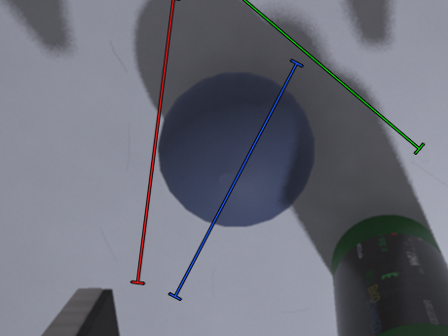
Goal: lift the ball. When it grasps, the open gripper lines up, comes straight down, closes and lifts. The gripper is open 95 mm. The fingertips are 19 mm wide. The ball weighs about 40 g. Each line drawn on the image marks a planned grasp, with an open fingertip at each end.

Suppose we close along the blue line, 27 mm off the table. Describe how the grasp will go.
It's held firmly, and lifts cleanly.
